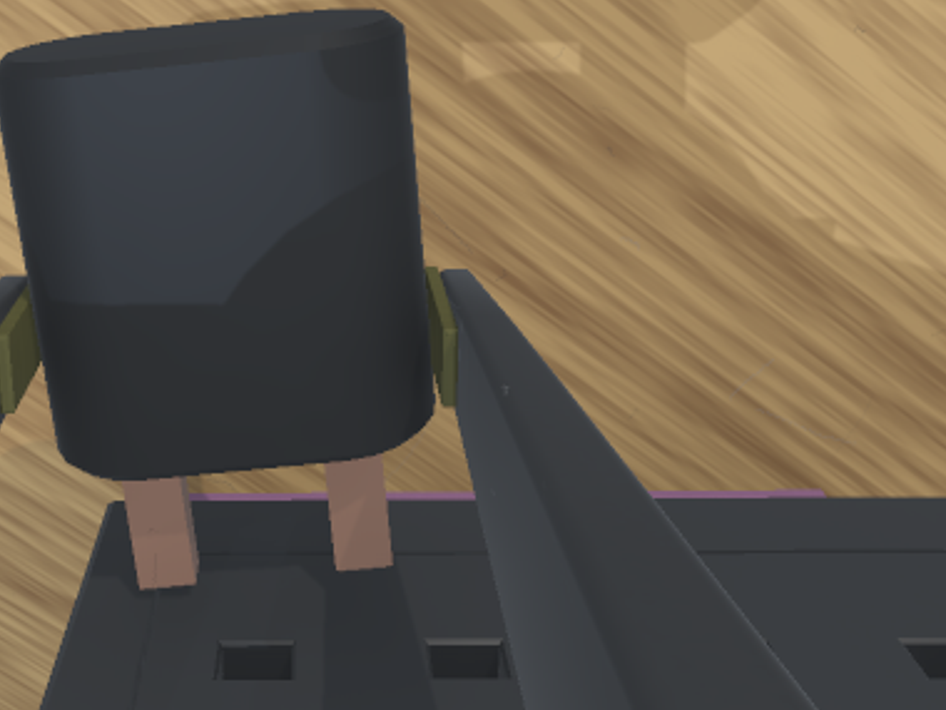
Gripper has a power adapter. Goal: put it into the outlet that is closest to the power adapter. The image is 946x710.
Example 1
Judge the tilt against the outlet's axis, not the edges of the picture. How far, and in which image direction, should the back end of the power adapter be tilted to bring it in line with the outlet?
5° to the right
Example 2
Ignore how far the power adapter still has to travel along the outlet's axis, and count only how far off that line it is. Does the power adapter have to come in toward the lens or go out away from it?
in
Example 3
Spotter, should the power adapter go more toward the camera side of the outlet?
Yes
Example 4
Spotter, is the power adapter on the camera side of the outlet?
No
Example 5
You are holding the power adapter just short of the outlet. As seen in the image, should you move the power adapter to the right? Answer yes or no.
Yes
